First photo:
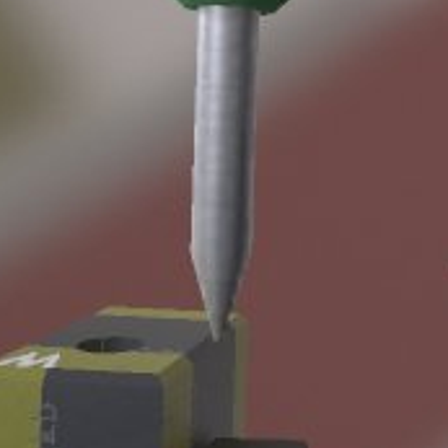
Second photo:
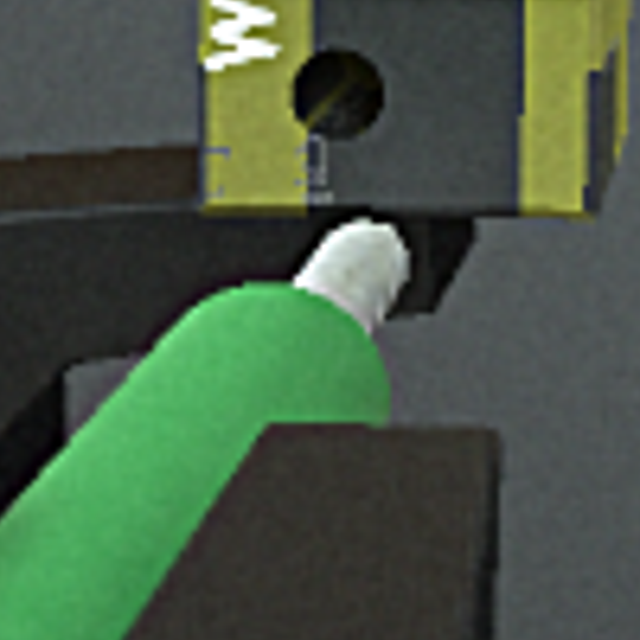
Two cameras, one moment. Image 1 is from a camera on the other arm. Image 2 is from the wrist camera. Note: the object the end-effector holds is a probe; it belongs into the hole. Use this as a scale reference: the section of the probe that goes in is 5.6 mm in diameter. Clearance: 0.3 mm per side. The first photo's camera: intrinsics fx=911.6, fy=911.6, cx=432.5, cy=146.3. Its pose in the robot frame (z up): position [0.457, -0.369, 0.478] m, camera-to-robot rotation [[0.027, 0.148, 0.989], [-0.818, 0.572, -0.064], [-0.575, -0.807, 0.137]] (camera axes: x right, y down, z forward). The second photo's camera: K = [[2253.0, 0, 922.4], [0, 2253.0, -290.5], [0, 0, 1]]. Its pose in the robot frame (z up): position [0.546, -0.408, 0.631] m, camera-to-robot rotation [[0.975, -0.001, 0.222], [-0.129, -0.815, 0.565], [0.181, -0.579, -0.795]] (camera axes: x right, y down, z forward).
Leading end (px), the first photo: (218, 339)
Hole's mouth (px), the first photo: (111, 344)
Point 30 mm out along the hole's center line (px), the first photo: (122, 15)
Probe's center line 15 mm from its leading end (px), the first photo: (223, 181)
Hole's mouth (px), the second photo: (337, 94)
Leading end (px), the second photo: (387, 230)
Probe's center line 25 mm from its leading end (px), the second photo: (303, 352)
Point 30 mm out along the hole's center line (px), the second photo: (221, 214)
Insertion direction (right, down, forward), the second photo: [-0.06, -0.04, 1.00]
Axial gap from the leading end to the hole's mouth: 0.2 mm
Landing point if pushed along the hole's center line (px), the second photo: (387, 229)
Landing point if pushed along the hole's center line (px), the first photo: (218, 341)
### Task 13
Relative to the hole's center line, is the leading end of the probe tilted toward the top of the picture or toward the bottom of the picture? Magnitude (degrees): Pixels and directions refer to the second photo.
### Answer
0°
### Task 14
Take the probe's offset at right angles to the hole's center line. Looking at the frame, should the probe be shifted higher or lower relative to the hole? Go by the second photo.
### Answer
Higher
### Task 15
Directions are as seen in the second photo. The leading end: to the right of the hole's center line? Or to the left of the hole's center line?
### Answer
Right
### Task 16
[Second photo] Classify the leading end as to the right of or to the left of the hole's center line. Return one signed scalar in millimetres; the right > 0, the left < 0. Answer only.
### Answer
3.2
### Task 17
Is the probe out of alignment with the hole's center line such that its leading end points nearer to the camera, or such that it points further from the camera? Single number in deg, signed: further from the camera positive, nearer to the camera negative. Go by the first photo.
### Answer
0
